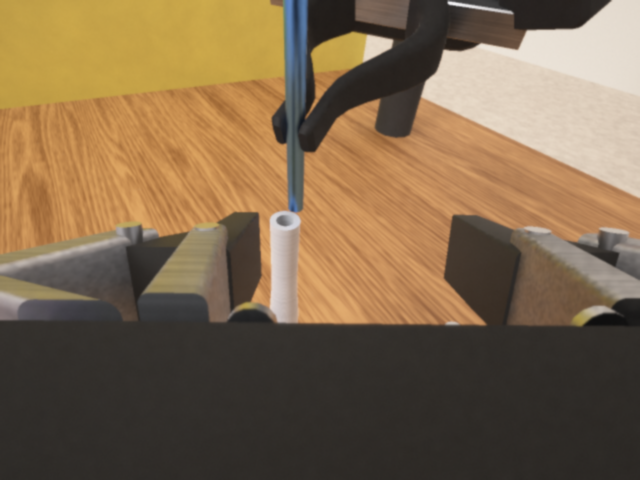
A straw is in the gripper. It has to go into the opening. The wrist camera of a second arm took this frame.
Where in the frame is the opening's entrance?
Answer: (285, 220)
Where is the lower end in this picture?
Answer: (295, 207)
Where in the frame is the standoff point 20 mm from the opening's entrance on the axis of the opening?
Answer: (285, 174)
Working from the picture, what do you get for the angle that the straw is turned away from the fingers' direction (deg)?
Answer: 72°
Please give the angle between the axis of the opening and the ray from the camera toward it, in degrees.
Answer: 50°
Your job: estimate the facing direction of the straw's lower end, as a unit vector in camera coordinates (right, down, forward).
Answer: [-0.05, 0.69, 0.72]
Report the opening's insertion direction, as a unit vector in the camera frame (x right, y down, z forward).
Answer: [-0.08, 0.73, 0.68]
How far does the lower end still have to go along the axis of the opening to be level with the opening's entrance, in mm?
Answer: 2.0 mm
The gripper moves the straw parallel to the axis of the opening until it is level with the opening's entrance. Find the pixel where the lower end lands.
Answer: (295, 211)
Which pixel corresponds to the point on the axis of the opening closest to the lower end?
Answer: (285, 216)
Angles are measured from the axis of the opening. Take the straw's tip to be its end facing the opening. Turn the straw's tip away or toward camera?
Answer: toward
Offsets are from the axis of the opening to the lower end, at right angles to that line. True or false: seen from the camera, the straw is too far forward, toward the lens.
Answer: False
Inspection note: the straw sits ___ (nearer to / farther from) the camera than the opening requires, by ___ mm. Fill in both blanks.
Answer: Farther from, 5.7 mm
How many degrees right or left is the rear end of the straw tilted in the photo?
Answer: 2° left.
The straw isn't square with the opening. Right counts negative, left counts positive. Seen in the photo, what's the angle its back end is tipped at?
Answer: 2°
